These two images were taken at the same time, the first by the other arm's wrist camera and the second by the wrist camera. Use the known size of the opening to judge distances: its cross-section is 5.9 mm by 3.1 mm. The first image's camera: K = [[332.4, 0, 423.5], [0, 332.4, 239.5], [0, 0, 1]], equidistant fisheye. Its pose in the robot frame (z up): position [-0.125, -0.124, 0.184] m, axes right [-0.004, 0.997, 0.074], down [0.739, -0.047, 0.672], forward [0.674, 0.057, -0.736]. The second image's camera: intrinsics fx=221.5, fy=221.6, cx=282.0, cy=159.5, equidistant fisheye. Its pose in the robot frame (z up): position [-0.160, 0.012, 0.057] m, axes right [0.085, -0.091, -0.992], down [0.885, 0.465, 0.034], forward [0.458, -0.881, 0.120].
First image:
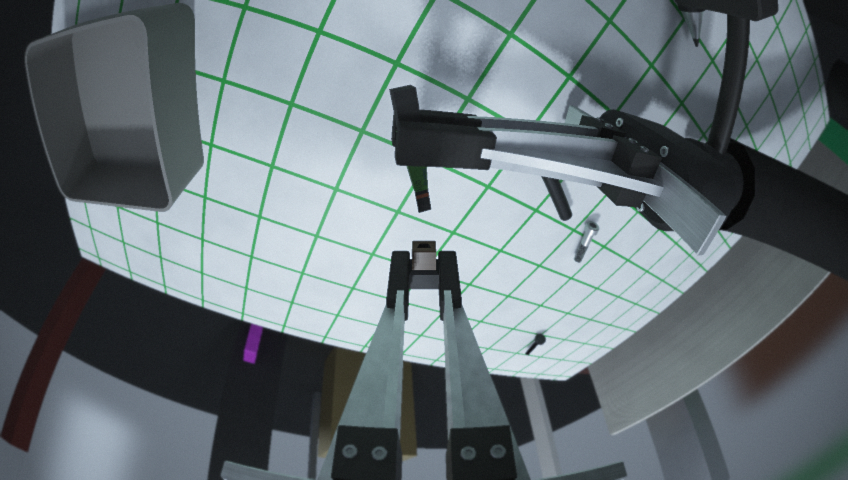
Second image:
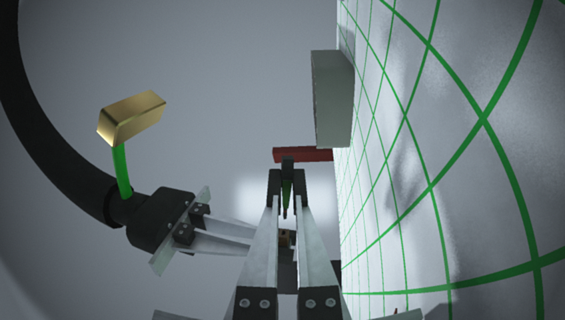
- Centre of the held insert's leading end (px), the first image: (424, 209)
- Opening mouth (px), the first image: (423, 245)
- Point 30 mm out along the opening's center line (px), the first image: (423, 185)
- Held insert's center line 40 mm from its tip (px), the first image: (407, 114)
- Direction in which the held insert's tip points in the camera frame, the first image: [0.15, 0.79, 0.59]
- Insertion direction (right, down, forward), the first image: [0.00, 0.77, 0.64]
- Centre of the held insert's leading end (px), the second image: (284, 217)
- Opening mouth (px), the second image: (283, 232)
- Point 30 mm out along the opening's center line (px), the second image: (282, 205)
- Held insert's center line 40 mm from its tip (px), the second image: (287, 170)
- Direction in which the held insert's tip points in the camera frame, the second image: [-0.04, 0.94, 0.33]
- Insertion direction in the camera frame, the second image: [0.04, 0.89, 0.46]
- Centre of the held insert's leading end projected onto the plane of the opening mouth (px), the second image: (285, 233)
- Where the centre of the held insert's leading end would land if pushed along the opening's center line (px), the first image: (424, 243)

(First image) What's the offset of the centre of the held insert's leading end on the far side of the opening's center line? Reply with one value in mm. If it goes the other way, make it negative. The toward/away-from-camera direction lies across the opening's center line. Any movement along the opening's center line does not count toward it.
1.7

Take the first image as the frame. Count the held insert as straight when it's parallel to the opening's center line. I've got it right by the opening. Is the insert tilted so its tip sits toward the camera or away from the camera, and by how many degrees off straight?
Tip toward the camera, 3°

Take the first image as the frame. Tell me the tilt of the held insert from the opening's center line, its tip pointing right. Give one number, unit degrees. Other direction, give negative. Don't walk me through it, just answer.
9

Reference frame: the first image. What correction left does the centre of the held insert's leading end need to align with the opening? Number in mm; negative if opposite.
0.1

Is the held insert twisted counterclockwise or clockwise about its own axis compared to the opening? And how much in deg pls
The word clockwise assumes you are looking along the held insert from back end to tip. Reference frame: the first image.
Hard to tell from this view: somewhere between 5° clockwise and 23° counterclockwise. I'd look again from closer, or from another side.
